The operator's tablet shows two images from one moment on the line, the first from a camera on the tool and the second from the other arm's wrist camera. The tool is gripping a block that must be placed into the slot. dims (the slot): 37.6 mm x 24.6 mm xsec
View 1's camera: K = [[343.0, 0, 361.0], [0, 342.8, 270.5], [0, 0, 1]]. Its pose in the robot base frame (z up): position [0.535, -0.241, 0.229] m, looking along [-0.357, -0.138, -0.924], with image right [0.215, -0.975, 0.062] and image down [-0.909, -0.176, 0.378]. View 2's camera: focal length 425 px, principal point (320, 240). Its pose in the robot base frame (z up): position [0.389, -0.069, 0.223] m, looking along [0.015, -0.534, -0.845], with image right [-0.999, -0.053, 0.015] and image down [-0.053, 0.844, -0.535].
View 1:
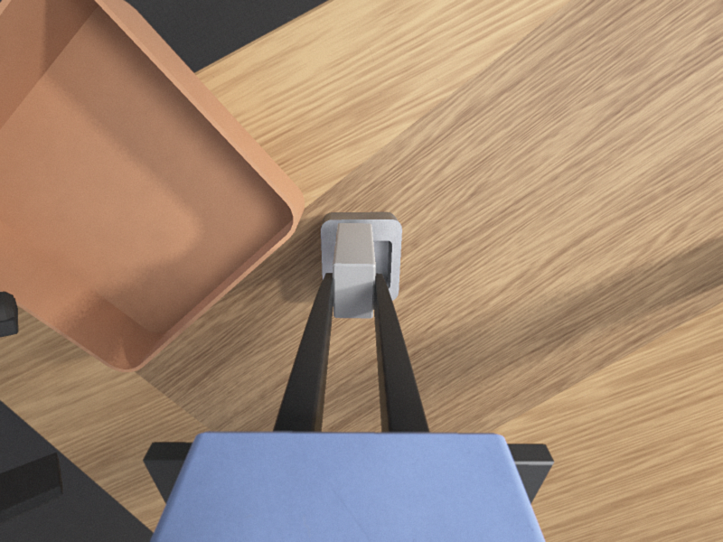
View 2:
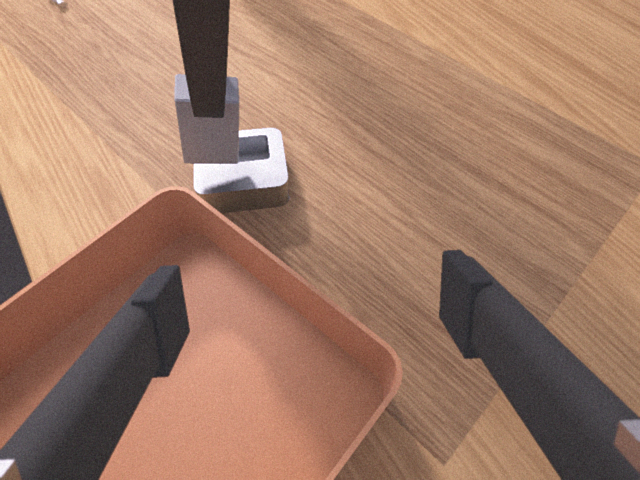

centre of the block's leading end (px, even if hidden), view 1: (354, 247)
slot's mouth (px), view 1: (374, 266)
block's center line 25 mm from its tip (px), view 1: (354, 266)
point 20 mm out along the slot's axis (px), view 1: (377, 277)
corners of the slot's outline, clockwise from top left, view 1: (357, 241), (392, 240), (390, 289), (357, 290)
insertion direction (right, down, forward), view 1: [-0.06, -0.38, 0.92]
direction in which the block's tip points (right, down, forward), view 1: [-0.01, -0.52, 0.86]
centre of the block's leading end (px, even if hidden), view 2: (211, 152)
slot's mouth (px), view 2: (242, 149)
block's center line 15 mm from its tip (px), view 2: (210, 135)
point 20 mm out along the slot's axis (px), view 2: (238, 127)
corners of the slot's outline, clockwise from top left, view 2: (215, 139), (267, 134), (270, 159), (216, 164)
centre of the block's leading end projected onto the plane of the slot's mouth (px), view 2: (215, 167)
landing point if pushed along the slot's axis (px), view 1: (353, 240)
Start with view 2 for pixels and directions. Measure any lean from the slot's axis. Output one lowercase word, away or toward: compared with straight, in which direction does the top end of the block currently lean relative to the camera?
toward
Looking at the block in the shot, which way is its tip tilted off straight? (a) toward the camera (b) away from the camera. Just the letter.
b
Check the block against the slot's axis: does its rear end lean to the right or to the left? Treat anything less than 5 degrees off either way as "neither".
right
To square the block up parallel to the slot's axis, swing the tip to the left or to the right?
right
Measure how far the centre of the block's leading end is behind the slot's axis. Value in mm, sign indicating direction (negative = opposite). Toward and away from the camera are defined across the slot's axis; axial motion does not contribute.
-12
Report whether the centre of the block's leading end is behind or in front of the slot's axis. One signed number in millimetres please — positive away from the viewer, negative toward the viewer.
-12
